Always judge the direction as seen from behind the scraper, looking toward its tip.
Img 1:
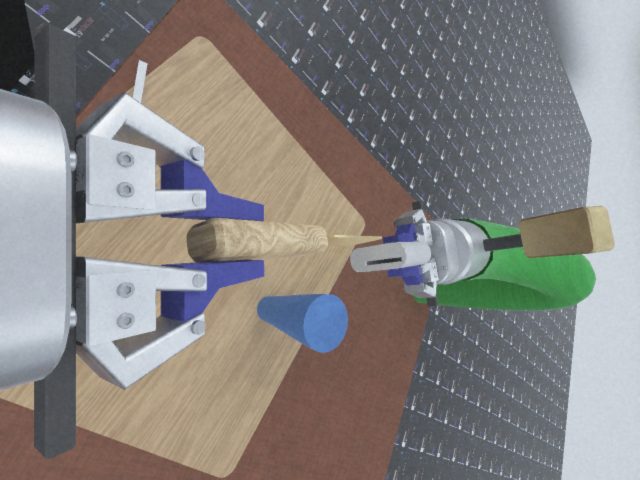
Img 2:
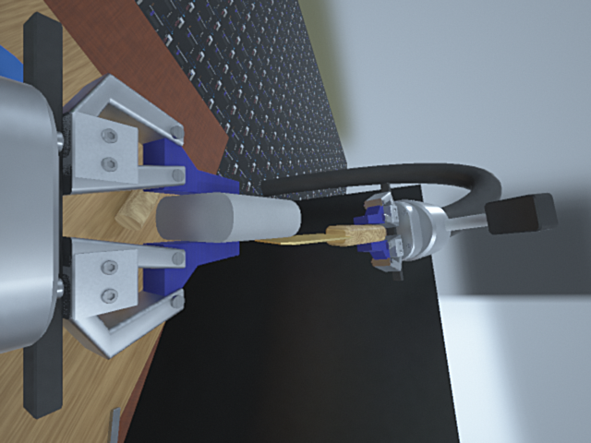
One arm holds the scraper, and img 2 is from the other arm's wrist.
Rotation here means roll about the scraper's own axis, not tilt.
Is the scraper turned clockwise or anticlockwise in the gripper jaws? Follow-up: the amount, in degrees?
anticlockwise, 10.6 degrees
